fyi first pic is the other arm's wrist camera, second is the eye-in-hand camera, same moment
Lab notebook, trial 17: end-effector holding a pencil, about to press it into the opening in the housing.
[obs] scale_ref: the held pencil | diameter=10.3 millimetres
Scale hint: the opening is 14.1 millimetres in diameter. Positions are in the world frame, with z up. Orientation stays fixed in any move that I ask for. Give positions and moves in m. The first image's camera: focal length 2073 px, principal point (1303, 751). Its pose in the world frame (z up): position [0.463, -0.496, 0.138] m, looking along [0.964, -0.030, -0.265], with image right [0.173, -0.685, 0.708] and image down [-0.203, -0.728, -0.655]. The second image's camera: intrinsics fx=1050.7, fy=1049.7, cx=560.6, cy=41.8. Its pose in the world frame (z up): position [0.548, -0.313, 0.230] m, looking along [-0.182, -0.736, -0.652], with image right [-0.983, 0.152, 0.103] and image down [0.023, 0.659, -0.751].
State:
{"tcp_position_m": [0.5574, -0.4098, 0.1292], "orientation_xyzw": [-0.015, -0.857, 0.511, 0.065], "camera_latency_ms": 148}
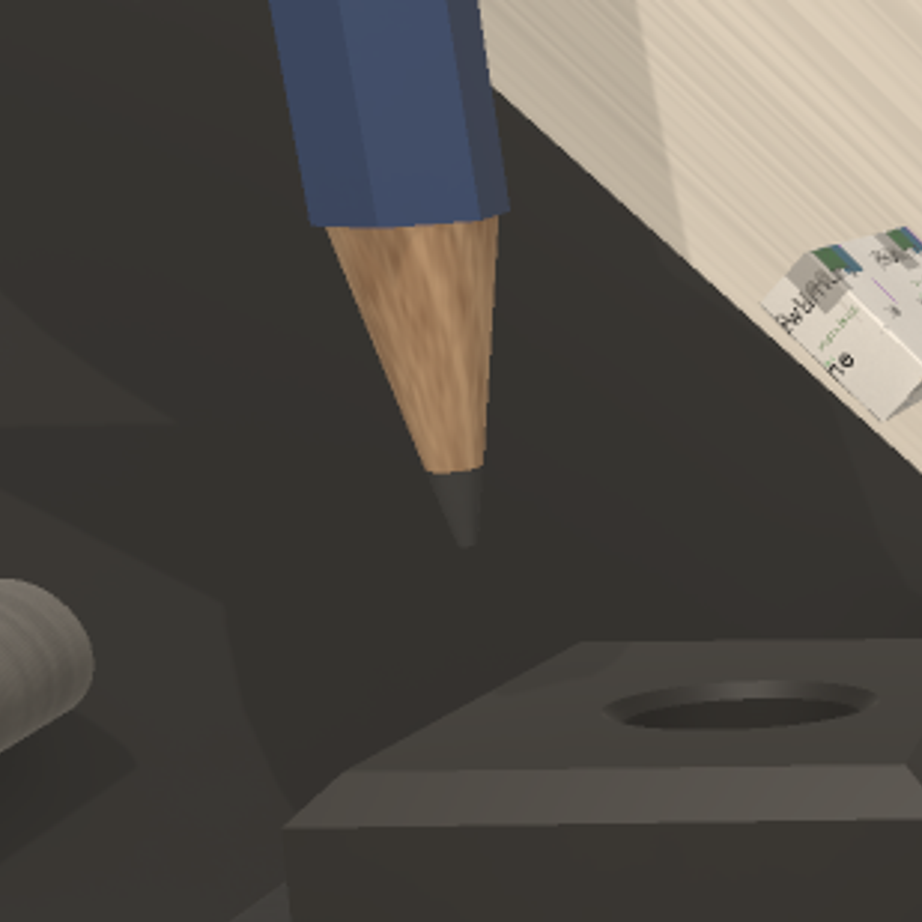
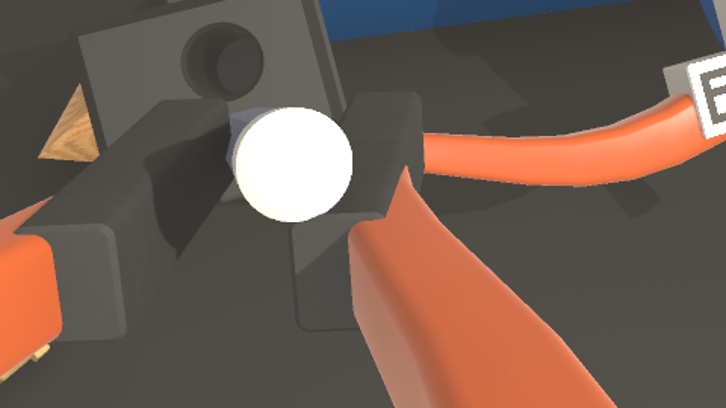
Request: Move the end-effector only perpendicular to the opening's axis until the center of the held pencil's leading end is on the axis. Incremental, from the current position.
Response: [0.0048, -0.0097, 0.0101]
